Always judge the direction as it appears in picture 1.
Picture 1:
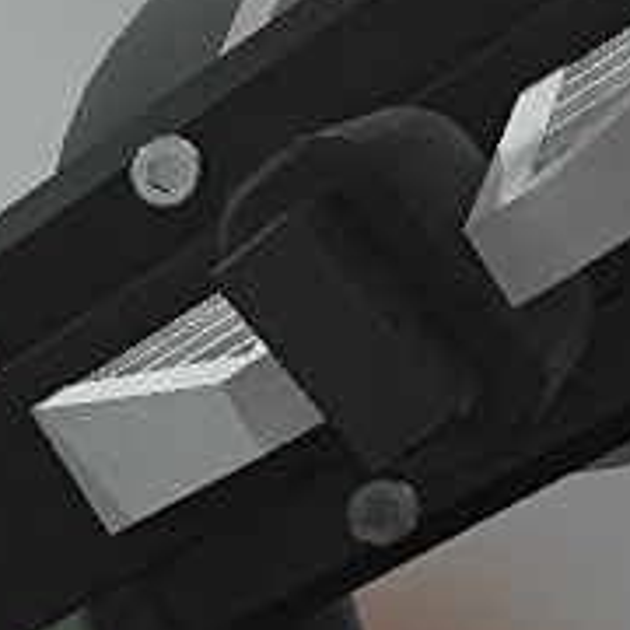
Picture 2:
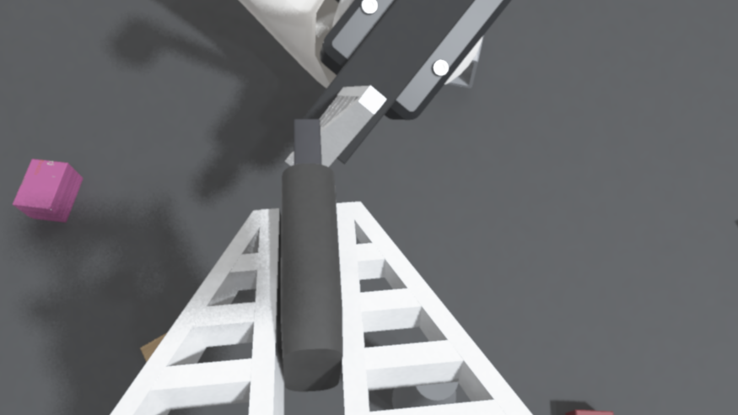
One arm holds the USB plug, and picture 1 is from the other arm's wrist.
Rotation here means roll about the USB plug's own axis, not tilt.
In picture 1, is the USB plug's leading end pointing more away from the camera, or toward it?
Toward

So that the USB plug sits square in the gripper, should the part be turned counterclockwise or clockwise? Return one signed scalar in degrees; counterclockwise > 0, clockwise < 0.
-7
